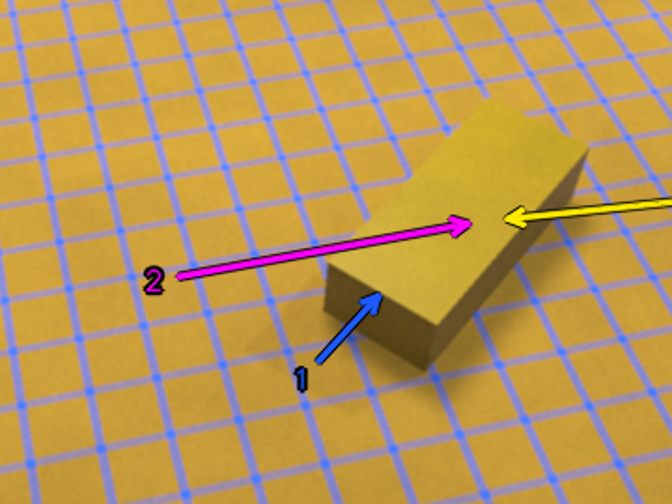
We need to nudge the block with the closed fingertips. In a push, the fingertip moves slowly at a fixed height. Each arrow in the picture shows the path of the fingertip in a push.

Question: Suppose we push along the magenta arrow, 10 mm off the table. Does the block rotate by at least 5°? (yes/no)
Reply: yes
